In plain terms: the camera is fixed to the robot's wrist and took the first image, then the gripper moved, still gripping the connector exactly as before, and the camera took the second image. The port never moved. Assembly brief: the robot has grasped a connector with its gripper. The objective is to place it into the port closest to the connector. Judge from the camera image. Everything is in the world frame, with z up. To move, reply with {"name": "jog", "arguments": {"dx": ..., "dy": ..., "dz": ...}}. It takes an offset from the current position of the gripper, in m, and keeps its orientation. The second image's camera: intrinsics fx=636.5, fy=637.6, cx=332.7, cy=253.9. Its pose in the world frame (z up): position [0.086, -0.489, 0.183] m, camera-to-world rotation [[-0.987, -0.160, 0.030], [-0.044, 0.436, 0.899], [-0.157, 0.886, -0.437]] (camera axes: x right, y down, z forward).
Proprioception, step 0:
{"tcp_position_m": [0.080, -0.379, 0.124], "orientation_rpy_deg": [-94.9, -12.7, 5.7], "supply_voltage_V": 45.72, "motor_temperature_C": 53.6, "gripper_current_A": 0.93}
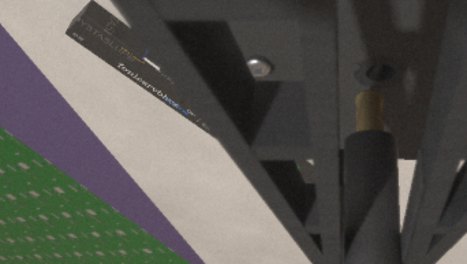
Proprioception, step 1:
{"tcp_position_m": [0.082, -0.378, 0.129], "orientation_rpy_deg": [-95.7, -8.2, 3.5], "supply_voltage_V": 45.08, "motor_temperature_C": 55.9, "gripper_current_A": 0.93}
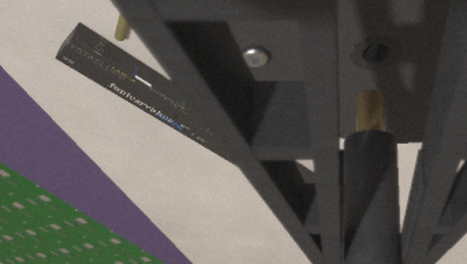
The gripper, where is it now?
[0.082, -0.378, 0.129]
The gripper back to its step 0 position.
{"name": "jog", "arguments": {"dx": -0.002, "dy": -0.001, "dz": -0.005}}
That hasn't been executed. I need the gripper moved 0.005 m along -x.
{"name": "jog", "arguments": {"dx": -0.005, "dy": 0.000, "dz": 0.000}}
